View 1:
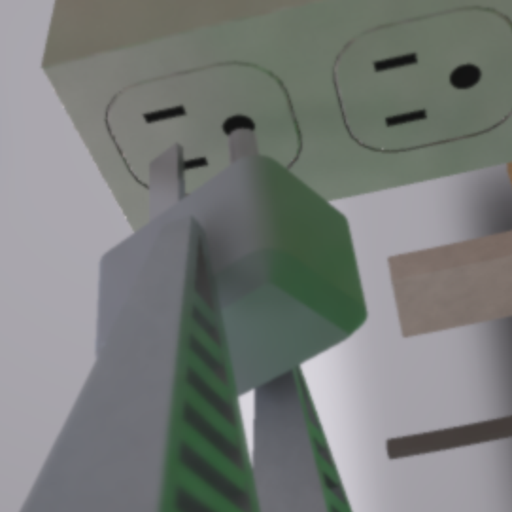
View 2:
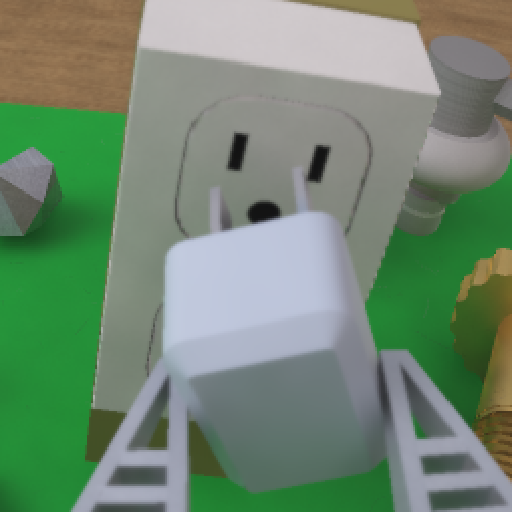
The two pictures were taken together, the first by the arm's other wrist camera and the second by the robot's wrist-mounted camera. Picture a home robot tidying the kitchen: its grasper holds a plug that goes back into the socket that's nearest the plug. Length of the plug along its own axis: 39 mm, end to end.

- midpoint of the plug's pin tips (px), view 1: (215, 156)
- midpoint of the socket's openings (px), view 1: (205, 134)
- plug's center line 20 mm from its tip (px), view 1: (222, 248)
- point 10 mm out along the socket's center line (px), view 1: (205, 177)
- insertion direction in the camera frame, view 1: [0.04, -0.69, 0.72]
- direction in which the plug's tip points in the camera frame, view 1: [-0.01, -0.65, 0.76]
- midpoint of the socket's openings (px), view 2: (271, 184)
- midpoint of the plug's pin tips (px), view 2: (269, 215)
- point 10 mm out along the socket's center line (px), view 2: (273, 224)
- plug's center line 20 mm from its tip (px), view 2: (278, 313)
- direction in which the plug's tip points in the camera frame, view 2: [-0.01, -0.65, 0.76]
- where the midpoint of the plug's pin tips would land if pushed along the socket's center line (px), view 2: (268, 193)
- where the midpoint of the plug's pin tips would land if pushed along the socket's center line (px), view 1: (215, 132)
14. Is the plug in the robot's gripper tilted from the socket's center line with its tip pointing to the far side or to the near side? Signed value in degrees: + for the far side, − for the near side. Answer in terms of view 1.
3
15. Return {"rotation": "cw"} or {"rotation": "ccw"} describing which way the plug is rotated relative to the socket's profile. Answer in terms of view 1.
{"rotation": "ccw"}
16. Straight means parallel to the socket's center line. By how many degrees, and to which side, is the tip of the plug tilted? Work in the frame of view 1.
3° to the left
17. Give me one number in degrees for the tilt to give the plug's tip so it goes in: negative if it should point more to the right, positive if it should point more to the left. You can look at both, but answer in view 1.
-3°
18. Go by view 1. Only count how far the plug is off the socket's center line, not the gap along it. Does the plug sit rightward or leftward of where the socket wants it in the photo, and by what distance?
Rightward, 2 mm
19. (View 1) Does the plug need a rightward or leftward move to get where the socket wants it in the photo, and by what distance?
Leftward, 2 mm
